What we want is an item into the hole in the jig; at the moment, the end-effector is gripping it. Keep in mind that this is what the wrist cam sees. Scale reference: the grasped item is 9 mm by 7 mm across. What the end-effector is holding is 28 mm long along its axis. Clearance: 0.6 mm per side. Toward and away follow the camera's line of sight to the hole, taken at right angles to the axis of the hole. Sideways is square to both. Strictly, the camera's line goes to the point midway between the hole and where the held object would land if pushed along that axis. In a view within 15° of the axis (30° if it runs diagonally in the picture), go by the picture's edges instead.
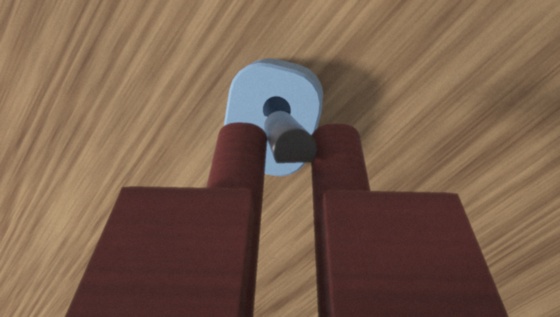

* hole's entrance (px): (276, 110)
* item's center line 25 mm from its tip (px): (292, 147)
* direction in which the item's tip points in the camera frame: [-0.11, -0.26, 0.96]
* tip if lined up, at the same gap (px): (262, 134)
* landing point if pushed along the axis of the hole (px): (290, 104)
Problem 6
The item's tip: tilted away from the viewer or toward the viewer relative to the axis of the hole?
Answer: away
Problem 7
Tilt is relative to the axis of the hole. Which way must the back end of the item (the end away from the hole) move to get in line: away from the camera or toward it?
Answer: Away from the camera
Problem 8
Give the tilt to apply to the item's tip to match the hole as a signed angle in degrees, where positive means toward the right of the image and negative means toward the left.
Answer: +9.1°
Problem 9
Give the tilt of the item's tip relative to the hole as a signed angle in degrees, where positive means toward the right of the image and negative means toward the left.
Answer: -9.1°
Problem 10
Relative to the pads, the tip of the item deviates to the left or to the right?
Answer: left
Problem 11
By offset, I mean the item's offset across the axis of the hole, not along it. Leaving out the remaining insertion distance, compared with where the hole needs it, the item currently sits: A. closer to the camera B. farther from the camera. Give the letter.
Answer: A
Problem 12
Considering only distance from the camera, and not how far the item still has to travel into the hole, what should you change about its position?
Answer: Move it farther from the camera
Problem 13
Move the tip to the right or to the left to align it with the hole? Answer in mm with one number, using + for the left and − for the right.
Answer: 3.3
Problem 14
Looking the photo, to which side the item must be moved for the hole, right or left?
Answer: Left
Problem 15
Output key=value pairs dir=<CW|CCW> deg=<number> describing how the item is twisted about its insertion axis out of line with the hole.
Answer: dir=CCW deg=12.5
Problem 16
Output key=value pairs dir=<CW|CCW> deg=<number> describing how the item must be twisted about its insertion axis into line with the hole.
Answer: dir=CW deg=12.5
